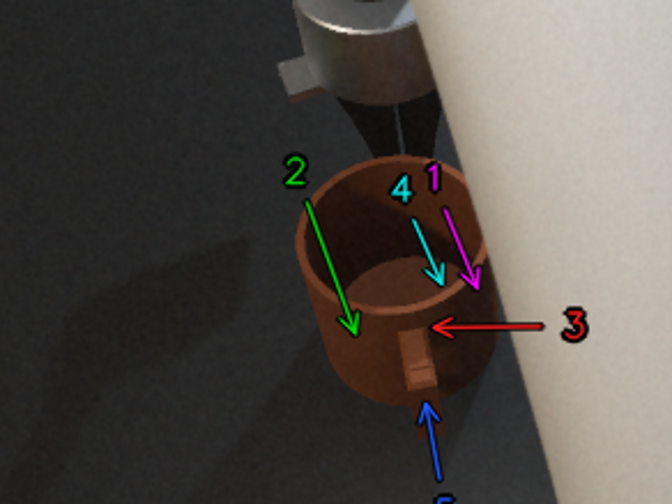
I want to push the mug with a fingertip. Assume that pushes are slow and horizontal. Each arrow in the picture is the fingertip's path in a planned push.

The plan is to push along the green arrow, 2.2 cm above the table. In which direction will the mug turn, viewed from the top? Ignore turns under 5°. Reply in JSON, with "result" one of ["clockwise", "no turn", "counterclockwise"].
{"result": "counterclockwise"}
